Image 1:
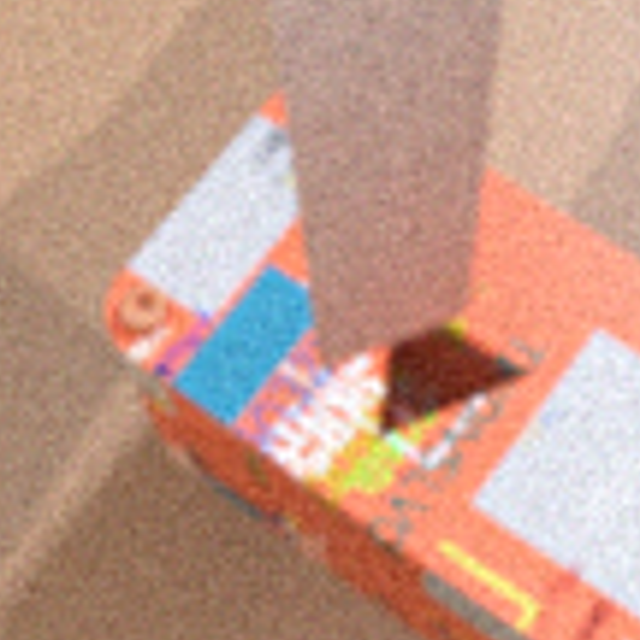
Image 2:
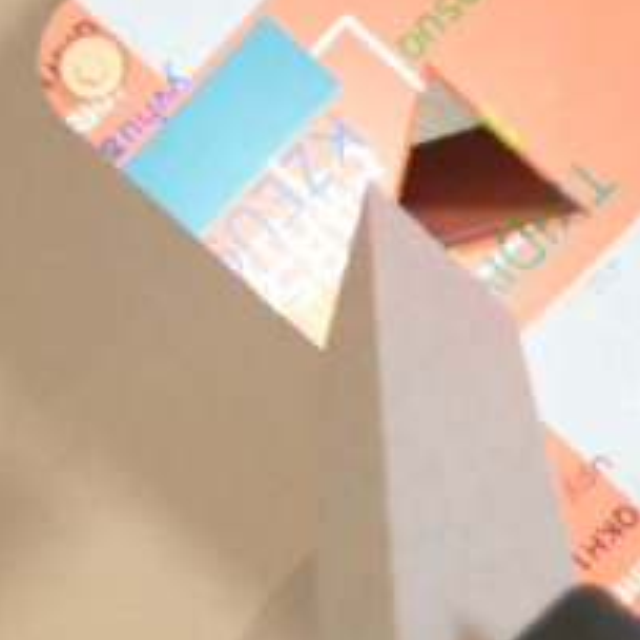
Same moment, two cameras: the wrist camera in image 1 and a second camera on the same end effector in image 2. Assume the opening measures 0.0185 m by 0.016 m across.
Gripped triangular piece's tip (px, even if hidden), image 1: (376, 305)
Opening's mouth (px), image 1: (431, 366)
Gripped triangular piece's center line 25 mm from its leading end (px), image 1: (373, 197)
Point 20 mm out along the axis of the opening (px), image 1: (435, 300)
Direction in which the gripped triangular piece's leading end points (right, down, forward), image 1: [0.07, 0.40, 0.92]
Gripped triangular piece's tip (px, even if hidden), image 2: (399, 283)
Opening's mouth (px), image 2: (463, 187)
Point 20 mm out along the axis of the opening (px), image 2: (476, 253)
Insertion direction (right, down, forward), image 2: [0.05, -0.23, 0.97]
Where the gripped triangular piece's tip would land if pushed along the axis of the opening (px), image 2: (392, 201)
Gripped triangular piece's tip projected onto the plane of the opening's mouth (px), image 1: (379, 383)
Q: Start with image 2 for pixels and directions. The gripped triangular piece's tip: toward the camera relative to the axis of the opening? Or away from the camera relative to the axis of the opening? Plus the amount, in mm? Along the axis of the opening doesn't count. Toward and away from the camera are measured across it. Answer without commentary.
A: 0 mm
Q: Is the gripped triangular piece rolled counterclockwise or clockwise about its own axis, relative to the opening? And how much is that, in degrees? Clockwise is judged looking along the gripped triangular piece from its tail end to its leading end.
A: Clockwise, 1°
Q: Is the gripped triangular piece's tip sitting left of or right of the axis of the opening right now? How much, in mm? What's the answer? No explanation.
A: Left, 6 mm
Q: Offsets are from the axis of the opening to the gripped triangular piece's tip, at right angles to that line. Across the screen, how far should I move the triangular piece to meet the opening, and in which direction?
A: 6 mm to the right
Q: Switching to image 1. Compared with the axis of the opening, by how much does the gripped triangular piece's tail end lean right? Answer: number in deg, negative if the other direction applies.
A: 0
